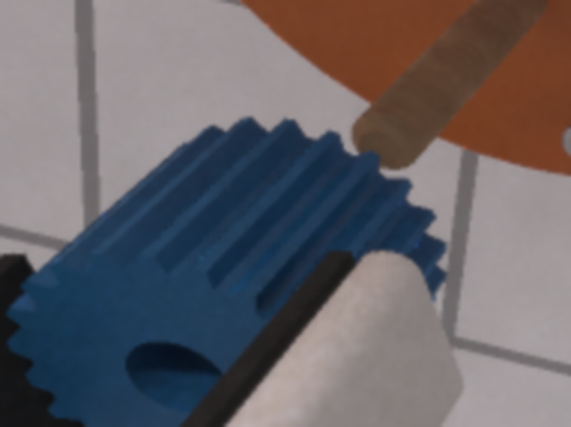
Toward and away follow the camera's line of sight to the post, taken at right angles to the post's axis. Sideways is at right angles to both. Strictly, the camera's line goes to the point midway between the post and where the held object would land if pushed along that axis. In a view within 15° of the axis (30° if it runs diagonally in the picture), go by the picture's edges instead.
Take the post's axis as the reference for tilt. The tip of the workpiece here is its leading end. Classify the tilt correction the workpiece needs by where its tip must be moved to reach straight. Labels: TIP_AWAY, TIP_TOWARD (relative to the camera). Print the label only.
TIP_AWAY
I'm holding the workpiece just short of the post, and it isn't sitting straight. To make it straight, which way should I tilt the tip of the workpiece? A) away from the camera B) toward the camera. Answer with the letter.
A
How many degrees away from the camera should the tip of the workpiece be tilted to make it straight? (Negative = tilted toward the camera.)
3°
